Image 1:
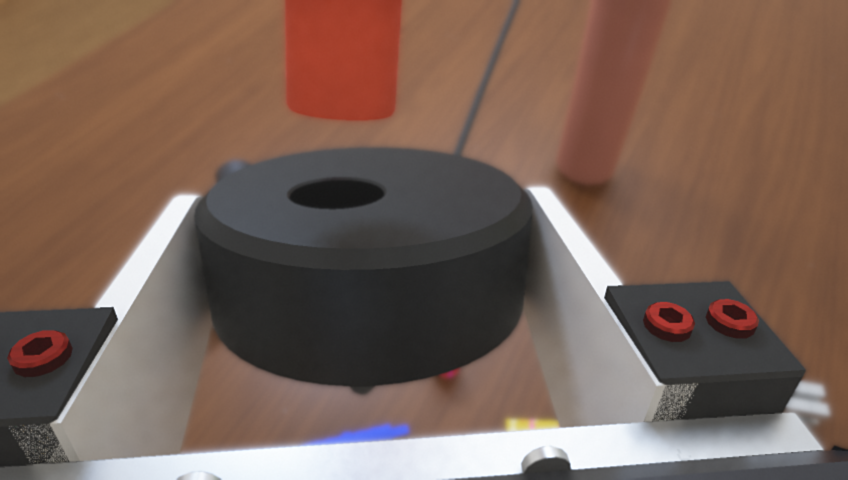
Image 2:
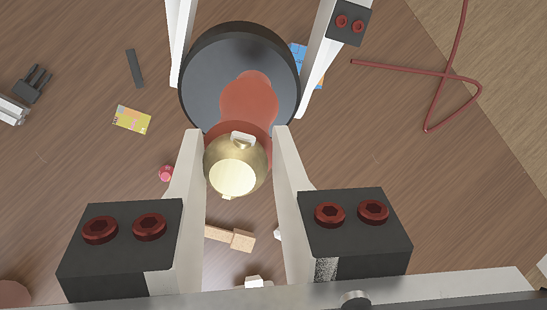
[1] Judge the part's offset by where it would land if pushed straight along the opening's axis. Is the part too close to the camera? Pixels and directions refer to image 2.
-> Yes.
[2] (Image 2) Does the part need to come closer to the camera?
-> No.
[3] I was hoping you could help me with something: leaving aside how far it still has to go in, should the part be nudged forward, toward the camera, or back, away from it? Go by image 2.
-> back
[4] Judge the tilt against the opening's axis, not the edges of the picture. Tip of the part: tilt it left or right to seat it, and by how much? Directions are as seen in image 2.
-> Left by 4.4°
